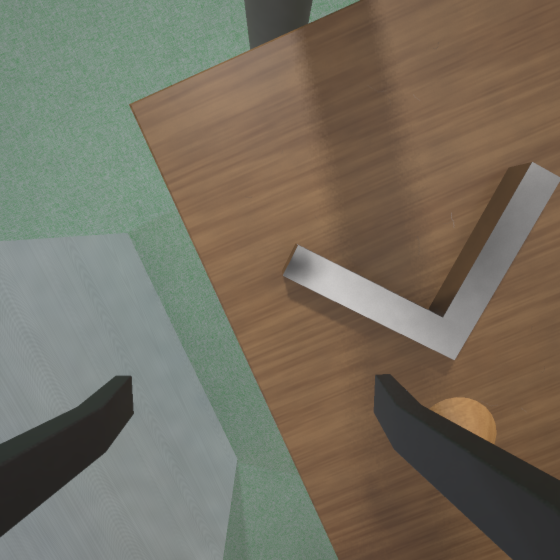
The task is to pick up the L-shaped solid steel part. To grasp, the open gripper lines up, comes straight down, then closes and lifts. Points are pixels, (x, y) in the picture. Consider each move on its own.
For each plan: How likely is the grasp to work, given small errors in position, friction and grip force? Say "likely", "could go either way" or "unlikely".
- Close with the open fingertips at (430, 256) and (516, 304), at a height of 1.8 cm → could go either way
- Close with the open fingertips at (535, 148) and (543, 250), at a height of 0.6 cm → unlikely
